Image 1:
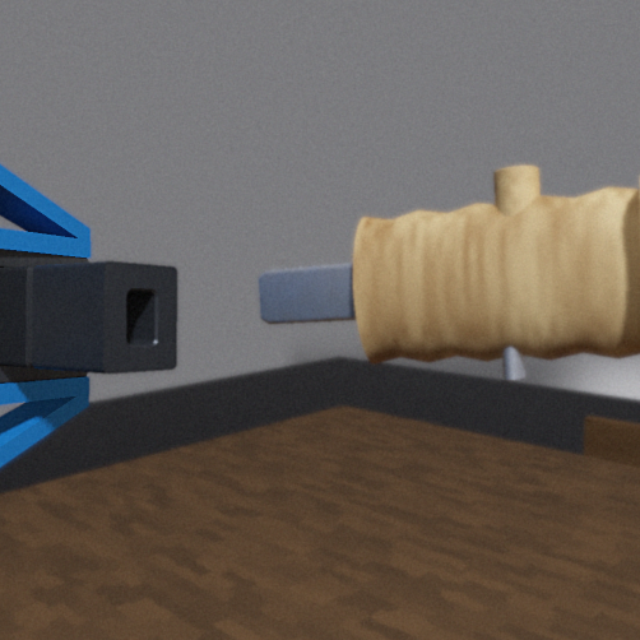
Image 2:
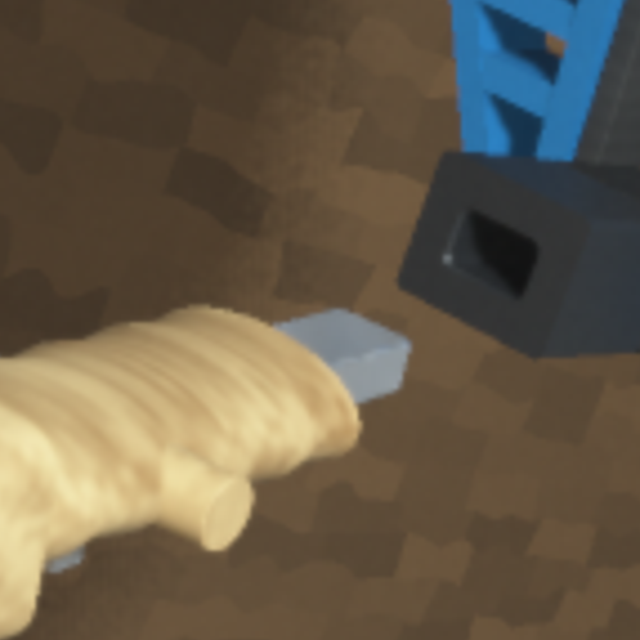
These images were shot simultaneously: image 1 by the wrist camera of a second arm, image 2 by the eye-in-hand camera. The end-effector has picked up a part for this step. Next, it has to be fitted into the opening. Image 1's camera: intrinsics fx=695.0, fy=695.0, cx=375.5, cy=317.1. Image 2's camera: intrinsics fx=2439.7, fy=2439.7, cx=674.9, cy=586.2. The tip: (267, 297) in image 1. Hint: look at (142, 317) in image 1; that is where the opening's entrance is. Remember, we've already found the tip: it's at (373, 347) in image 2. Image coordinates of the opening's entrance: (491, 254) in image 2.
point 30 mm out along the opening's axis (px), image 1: (373, 319)
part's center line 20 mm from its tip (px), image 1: (449, 285)
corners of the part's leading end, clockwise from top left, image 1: (257, 275), (273, 275), (276, 319), (260, 320)
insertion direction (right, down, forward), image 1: [-0.84, -0.01, 0.55]
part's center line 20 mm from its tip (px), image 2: (158, 412)
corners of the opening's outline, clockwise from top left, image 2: (464, 208), (538, 246), (518, 300), (445, 262)
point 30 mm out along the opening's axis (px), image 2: (196, 248)
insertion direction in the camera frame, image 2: [0.45, -0.11, 0.89]
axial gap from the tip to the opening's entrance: 13.4 mm
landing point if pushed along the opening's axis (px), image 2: (491, 342)
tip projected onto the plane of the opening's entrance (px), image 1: (179, 299)
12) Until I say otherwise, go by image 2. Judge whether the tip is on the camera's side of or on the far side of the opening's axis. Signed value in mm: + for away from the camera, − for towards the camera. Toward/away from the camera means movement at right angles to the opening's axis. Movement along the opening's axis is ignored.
0.2
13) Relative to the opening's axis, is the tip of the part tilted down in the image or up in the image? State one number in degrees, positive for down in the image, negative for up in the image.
-8.2
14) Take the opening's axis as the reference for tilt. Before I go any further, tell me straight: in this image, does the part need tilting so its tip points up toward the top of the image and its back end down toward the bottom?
No
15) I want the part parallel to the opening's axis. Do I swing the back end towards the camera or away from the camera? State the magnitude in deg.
0.4° towards
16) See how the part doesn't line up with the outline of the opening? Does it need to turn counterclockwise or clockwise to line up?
clockwise
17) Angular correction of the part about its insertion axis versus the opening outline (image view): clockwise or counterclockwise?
clockwise
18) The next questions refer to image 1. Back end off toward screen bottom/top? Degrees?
Toward screen top, 2.9°
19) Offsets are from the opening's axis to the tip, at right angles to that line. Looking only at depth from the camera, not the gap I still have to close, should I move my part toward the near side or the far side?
Toward the near side.
